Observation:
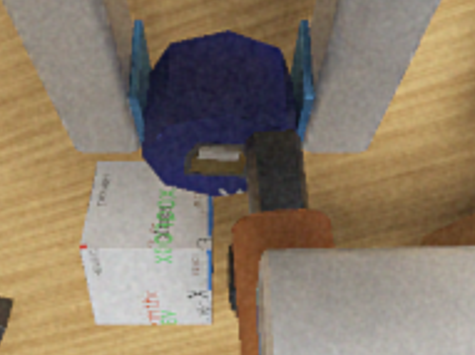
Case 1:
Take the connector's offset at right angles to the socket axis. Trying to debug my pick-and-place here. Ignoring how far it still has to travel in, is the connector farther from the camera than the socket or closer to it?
Closer

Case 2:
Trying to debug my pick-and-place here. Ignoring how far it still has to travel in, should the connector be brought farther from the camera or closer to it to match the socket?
Farther

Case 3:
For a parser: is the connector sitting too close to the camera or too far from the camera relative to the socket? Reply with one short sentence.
It is too close to the camera.

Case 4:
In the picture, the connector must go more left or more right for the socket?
More left

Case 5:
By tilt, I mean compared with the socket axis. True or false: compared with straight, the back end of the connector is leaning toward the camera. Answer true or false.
false

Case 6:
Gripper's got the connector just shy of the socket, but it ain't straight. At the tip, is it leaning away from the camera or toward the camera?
Toward
